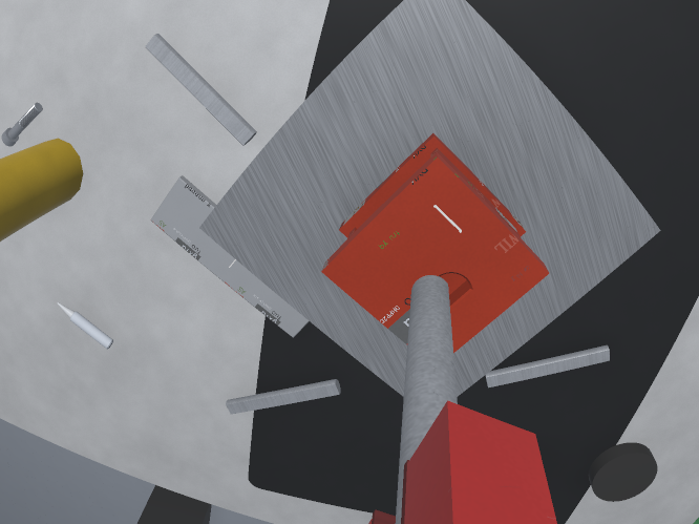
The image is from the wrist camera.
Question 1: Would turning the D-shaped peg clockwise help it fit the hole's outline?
Yes.

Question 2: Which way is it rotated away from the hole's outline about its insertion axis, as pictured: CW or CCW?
CCW

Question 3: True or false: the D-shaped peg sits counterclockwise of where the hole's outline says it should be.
True.

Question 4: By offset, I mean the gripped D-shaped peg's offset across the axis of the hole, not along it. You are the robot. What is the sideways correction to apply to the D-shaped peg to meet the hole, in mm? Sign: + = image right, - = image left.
+5.9 mm

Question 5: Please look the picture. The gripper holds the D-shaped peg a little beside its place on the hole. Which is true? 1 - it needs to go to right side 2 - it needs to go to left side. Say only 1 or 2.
1
